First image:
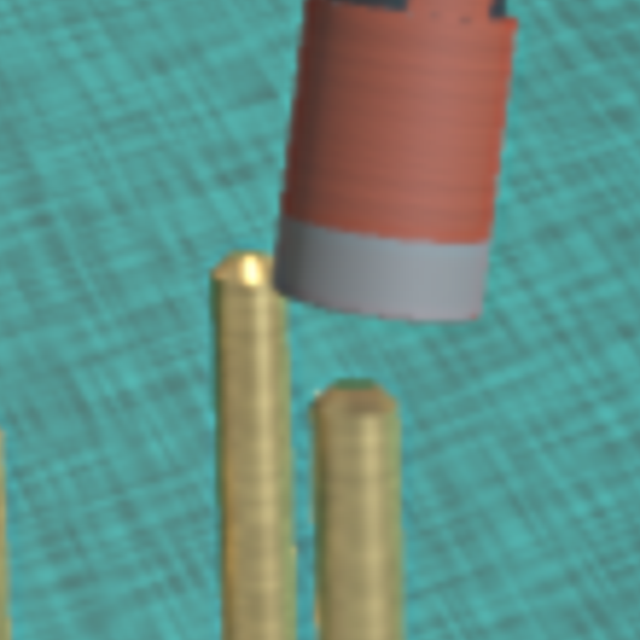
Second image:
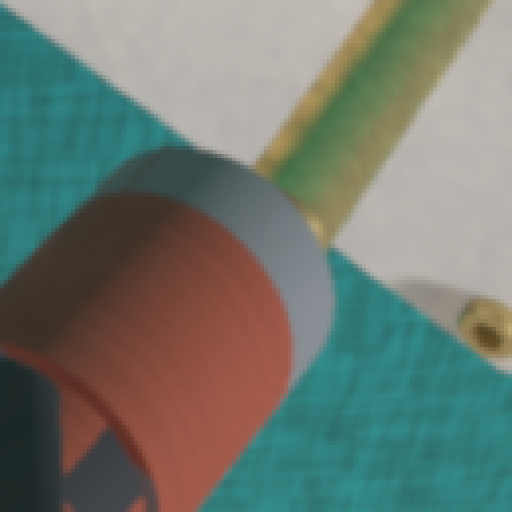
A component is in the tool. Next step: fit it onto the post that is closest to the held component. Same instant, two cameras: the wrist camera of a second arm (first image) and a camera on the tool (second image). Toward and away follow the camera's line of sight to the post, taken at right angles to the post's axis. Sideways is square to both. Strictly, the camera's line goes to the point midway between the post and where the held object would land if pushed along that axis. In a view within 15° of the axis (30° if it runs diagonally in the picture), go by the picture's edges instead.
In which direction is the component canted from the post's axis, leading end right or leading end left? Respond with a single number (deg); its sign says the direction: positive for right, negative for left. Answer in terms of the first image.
-8
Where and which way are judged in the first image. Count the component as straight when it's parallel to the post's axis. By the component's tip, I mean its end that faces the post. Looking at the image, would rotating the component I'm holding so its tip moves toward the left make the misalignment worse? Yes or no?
Yes
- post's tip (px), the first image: [353, 383]
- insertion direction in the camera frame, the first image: [0.03, 0.99, 0.10]
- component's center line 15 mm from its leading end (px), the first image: [400, 95]
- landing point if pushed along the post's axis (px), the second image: [253, 205]
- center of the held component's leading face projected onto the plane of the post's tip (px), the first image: [377, 374]
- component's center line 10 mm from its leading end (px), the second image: [131, 355]
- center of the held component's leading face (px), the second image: [212, 264]
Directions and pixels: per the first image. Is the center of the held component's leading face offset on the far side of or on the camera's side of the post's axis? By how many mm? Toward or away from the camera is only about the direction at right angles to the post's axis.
2 mm to the far side
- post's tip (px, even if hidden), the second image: [264, 243]
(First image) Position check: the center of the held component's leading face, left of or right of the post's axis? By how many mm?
2 mm right
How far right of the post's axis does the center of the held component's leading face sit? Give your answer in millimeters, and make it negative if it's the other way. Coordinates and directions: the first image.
2
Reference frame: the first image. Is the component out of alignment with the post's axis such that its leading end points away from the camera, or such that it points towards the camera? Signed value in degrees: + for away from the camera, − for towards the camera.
-6
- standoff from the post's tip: 5 mm
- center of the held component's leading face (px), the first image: [375, 301]
